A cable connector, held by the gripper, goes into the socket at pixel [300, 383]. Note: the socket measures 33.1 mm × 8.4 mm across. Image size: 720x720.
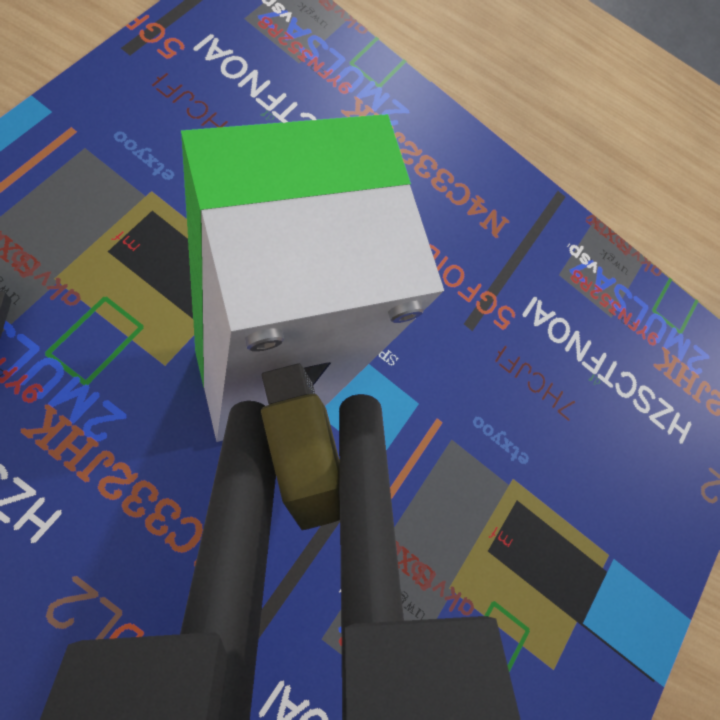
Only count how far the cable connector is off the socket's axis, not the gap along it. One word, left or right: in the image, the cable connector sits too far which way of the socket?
left
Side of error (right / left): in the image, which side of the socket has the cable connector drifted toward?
Left
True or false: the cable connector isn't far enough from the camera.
True
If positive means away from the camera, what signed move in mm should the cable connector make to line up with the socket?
+20.1 mm
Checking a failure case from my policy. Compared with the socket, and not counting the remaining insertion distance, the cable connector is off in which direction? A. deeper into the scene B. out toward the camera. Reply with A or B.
B
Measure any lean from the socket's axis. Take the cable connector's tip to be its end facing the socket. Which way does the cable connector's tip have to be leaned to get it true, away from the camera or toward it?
Away
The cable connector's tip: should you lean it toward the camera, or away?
away
